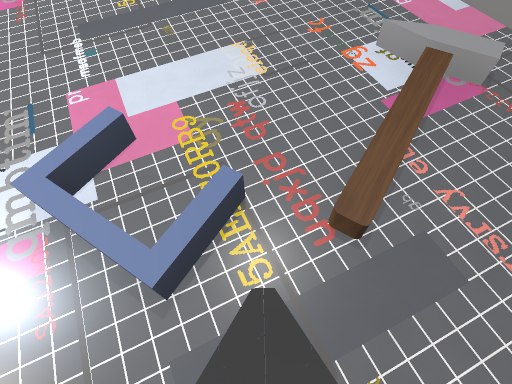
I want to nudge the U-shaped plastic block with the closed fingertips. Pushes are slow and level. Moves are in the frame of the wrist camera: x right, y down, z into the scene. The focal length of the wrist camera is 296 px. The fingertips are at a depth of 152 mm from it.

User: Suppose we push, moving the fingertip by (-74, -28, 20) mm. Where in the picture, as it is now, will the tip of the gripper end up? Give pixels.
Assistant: (135, 237)

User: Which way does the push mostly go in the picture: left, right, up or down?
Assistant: left

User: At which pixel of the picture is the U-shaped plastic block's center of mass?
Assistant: (120, 204)

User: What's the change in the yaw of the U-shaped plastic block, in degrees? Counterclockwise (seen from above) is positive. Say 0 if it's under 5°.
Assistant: -7
